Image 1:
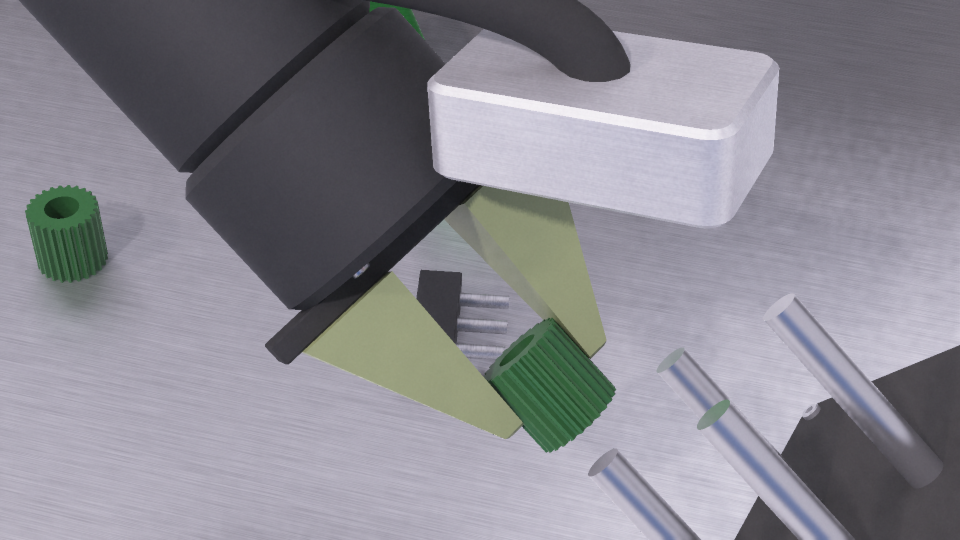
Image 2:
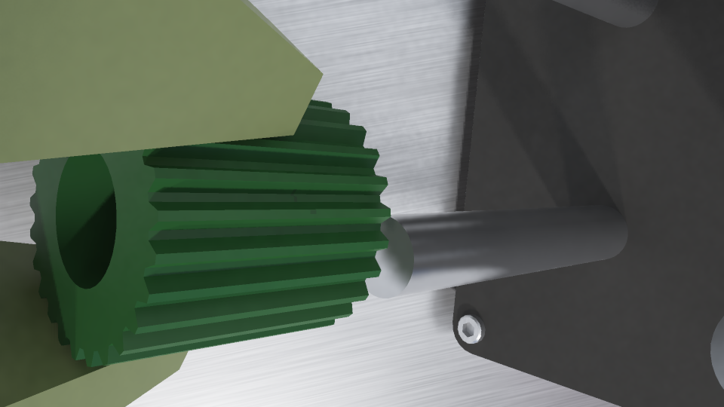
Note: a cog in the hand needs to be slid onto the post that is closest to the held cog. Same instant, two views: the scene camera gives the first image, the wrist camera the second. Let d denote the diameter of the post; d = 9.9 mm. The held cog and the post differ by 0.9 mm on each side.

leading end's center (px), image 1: x=579, y=419
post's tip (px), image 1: x=602, y=462
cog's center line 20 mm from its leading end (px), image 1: x=527, y=361
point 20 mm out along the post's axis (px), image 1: x=549, y=405
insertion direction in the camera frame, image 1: [0.67, 0.73, 0.15]
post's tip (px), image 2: x=381, y=256
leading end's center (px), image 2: x=306, y=213
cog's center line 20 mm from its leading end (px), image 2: x=130, y=216
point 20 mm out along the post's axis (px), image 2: x=242, y=272
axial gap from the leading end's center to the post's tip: 11 mm
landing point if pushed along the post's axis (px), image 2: x=376, y=211
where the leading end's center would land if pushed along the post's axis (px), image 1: x=608, y=450

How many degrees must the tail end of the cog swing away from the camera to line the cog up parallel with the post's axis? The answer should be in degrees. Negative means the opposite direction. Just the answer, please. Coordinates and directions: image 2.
-0.2

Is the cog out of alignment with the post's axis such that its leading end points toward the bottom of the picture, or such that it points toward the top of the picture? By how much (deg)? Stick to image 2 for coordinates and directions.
down, 1.1 degrees
